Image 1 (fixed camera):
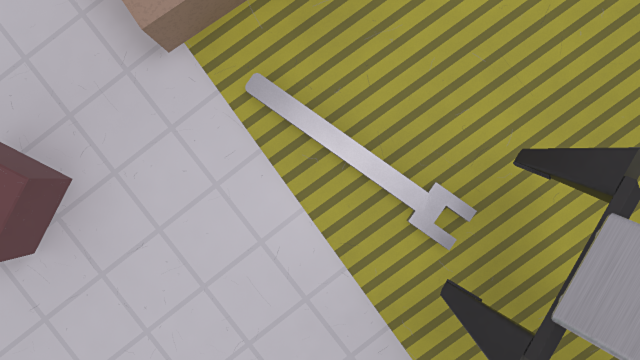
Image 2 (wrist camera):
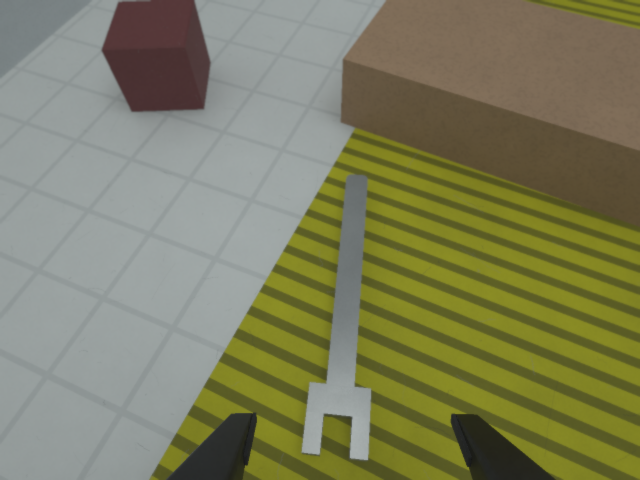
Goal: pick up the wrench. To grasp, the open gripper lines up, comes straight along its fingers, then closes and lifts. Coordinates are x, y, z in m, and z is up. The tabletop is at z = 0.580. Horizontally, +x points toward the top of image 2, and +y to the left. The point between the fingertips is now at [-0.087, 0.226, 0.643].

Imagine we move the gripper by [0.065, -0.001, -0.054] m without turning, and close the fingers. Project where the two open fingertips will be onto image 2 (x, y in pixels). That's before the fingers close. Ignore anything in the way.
[279, 311] and [411, 311]

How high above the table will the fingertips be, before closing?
0.009 m

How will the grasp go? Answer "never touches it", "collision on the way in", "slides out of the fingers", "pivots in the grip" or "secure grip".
secure grip

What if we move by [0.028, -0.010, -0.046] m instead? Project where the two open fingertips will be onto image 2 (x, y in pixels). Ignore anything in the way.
[292, 374] and [440, 375]

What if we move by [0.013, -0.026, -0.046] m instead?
[325, 404] and [477, 405]

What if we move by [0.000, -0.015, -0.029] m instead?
[300, 428] and [469, 429]
